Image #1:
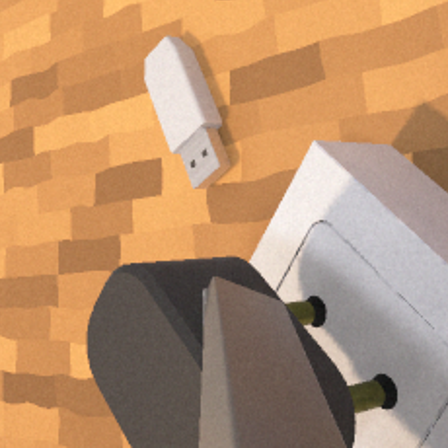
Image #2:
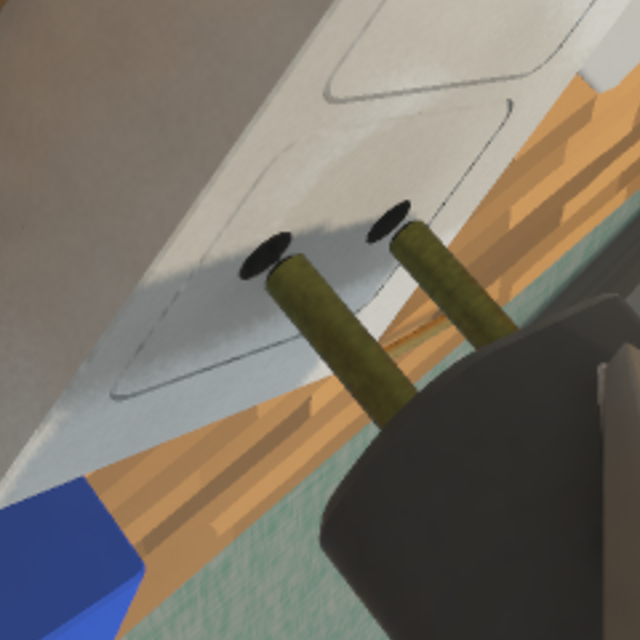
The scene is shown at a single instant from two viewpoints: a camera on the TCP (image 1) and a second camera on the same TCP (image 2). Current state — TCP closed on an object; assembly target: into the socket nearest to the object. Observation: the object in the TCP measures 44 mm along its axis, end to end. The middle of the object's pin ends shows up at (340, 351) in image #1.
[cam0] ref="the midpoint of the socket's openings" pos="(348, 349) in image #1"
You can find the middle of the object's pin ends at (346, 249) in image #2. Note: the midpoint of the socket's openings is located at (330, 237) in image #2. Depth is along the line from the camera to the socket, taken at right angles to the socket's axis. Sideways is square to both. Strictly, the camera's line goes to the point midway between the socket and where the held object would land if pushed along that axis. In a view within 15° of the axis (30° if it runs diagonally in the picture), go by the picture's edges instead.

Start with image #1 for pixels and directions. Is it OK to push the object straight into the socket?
Yes. It's lined up and straight, so guide it straight in.
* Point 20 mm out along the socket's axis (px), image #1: (273, 365)
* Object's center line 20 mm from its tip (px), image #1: (263, 366)
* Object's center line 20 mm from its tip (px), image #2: (487, 413)
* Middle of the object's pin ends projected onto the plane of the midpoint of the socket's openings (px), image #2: (334, 235)
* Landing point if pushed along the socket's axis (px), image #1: (346, 349)
